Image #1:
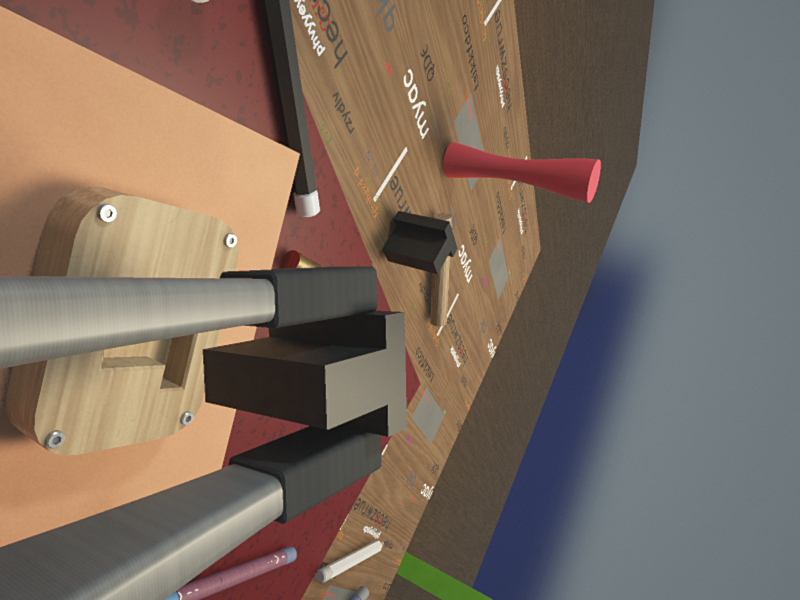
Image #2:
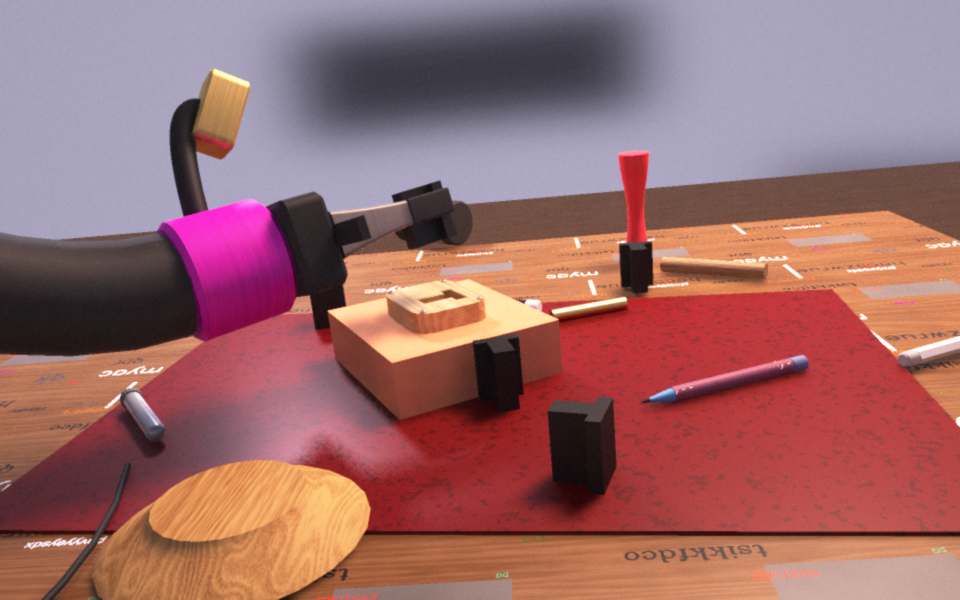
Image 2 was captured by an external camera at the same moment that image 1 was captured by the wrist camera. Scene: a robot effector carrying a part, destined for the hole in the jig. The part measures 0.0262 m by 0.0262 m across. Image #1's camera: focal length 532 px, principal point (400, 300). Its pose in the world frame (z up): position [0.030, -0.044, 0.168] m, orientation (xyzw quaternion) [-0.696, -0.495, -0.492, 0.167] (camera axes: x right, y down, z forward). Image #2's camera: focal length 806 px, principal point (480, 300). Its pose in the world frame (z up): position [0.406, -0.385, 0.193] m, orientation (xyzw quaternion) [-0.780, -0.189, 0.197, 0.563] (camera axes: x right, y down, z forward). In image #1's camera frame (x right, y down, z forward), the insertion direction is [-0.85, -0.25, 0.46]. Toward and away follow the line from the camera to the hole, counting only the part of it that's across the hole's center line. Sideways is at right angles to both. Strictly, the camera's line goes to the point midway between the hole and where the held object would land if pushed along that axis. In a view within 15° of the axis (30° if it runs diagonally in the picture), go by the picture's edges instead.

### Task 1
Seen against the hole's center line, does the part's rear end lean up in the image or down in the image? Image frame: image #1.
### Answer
Up
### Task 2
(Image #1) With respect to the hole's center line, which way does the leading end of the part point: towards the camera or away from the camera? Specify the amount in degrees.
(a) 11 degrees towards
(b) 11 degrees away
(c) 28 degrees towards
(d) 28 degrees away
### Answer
b
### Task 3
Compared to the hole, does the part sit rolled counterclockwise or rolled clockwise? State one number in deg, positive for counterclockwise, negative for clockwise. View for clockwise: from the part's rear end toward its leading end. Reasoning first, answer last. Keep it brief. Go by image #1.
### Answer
Across its leading end, its midline runs from (248, 310) to (253, 418)
Matched to the hole, that would run from (255, 310) to (246, 419)
So it's rolled about 9° counterclockwise
Answer: 9
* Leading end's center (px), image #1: (250, 365)
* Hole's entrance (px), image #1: (154, 345)
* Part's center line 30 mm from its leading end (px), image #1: (347, 379)
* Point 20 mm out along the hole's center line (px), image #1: (204, 368)
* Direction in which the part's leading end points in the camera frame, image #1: [-0.83, -0.03, 0.56]
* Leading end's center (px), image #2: (430, 243)
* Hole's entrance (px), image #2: (440, 296)
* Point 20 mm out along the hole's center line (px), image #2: (436, 266)
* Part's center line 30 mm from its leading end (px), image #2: (415, 197)
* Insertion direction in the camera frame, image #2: [0.09, 0.95, 0.29]
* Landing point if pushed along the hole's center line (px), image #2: (436, 295)
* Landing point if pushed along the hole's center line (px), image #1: (158, 325)
